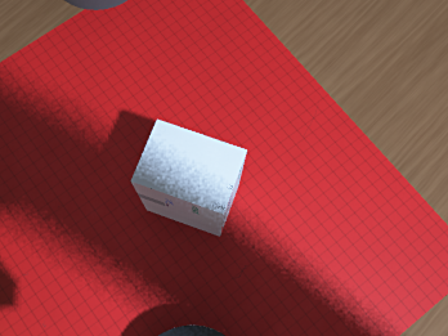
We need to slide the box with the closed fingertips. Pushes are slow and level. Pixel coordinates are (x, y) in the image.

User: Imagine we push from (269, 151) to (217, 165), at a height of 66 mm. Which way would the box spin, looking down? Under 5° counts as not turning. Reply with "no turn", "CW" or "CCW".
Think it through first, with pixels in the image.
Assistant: In the image, it goes mostly left.
The center of mass is at (191, 183). Projected to the push's height, it's at (190, 172).
The push's line passes through the center of mass.
Pushing left, through the center of mass, slides it with almost no turn.
Answer: no turn
